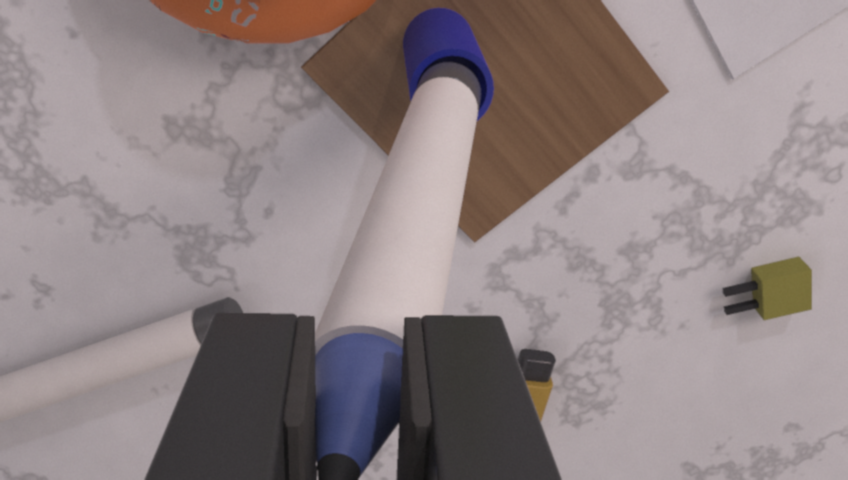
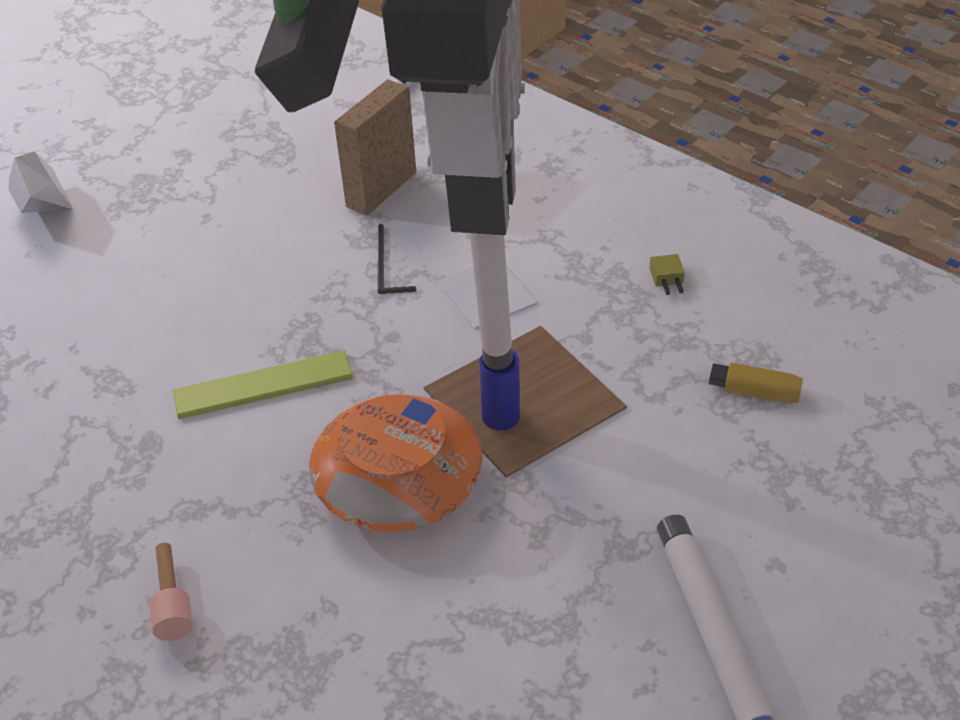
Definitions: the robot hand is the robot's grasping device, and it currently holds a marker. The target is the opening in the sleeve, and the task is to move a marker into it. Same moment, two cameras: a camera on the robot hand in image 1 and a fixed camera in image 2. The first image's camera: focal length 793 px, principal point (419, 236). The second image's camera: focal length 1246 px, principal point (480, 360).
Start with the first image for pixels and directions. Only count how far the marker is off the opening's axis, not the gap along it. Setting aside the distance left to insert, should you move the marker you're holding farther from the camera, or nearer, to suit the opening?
Farther

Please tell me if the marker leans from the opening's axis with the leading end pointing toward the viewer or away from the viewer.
Away
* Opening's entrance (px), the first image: (451, 90)
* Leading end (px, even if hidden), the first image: (449, 92)
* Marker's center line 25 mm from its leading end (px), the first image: (438, 128)
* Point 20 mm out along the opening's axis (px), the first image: (459, 119)
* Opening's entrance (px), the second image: (499, 360)
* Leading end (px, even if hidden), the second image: (497, 358)
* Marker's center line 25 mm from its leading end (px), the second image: (495, 330)
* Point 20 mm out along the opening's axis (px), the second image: (498, 333)
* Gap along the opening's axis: 2.9 mm
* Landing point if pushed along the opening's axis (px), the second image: (498, 362)
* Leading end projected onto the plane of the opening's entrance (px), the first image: (448, 88)

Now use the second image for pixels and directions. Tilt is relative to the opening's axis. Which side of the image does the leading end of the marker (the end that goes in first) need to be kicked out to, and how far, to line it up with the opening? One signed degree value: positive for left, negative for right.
2°

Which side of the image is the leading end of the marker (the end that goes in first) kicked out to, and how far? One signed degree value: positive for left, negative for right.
-2°
